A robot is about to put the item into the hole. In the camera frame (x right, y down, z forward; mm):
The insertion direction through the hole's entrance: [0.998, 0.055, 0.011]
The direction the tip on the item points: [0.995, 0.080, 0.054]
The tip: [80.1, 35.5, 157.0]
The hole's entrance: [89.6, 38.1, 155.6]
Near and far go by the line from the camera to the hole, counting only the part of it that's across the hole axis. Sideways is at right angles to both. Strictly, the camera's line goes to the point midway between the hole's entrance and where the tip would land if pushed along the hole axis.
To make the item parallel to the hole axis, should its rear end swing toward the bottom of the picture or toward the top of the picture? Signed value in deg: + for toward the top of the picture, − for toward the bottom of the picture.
-1
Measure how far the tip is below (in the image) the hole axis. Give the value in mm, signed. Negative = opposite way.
-2
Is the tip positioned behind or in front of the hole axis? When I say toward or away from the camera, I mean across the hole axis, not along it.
Behind
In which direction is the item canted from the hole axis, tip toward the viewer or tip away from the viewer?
Away
